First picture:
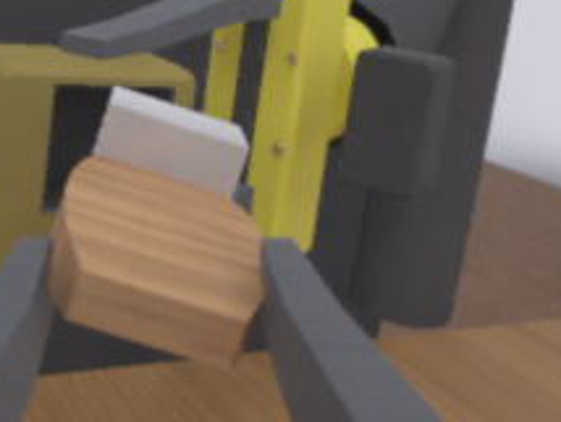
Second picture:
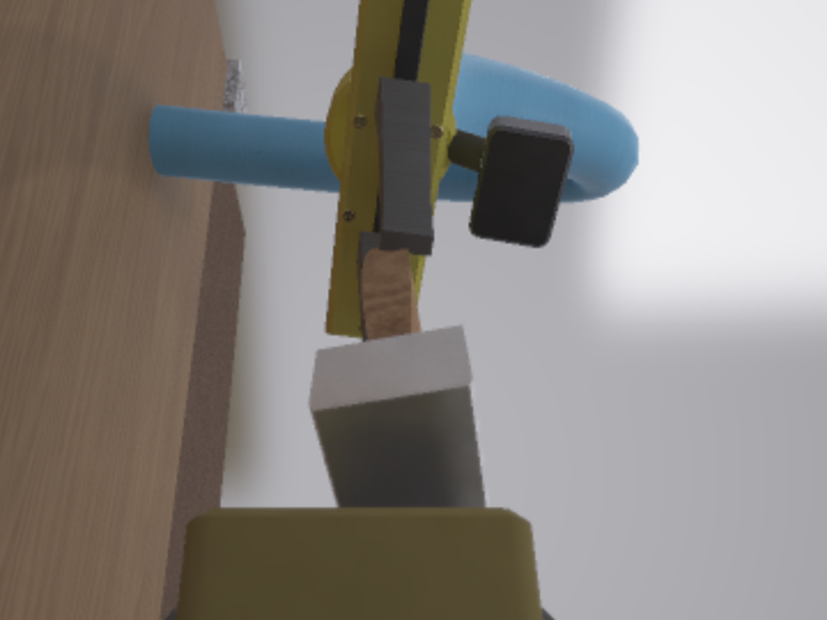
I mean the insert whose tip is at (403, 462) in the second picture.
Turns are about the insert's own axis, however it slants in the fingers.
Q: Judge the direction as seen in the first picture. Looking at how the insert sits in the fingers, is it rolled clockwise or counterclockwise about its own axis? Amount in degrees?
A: Clockwise, 18°
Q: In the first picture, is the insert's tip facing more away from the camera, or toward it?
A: Away
